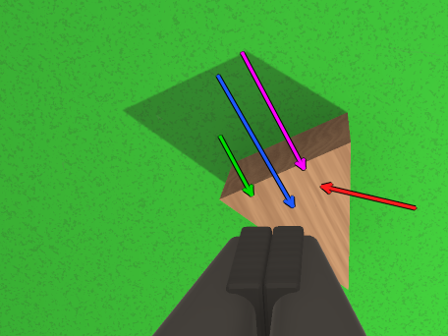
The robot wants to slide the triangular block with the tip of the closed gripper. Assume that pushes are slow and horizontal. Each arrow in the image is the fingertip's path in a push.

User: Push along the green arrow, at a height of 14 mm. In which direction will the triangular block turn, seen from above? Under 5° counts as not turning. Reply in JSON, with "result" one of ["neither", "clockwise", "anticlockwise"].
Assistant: {"result": "anticlockwise"}
